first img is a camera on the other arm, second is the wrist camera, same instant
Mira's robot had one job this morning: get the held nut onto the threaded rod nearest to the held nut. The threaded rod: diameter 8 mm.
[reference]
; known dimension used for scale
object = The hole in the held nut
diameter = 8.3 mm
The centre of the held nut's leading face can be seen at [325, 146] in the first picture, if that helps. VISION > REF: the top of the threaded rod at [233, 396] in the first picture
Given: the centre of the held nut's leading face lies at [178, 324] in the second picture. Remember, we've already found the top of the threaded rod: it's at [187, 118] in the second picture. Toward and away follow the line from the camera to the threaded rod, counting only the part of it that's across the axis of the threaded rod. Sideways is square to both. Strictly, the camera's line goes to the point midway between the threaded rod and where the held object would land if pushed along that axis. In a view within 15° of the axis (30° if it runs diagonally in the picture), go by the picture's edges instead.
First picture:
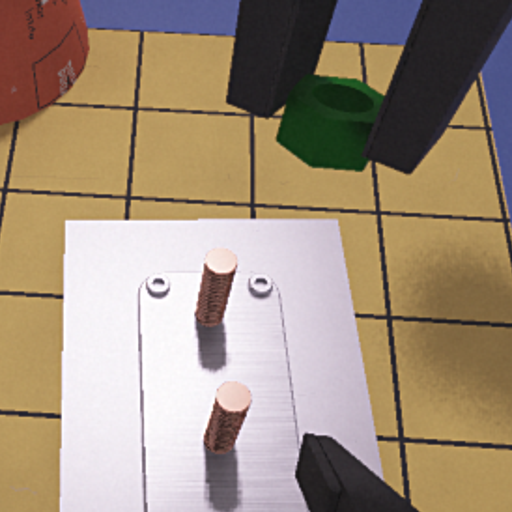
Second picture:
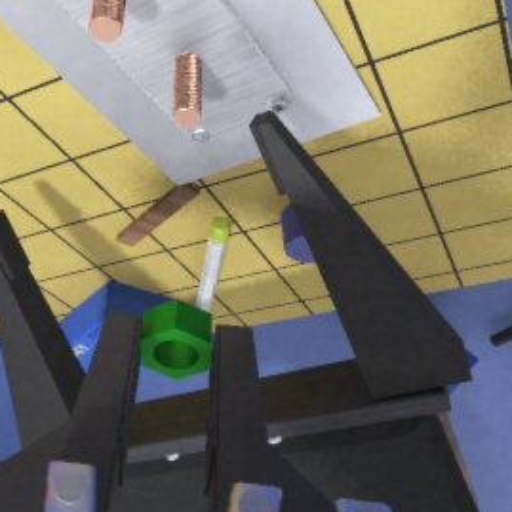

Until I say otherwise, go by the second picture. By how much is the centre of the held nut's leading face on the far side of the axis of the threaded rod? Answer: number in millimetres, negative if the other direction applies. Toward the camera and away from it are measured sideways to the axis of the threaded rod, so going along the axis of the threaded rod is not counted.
-8.5
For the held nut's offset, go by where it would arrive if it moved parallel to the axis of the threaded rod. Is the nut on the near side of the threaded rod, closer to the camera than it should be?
Yes
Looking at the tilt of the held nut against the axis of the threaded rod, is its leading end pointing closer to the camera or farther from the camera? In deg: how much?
16 degrees farther
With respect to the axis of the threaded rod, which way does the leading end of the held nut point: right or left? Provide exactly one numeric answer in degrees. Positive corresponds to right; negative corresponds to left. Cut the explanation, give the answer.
+3
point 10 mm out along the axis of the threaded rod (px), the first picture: [242, 372]
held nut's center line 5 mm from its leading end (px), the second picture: [176, 346]
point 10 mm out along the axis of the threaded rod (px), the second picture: [186, 148]
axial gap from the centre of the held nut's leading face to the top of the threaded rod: 59.5 mm
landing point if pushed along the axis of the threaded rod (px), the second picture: [183, 96]
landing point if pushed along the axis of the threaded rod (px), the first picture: [248, 364]
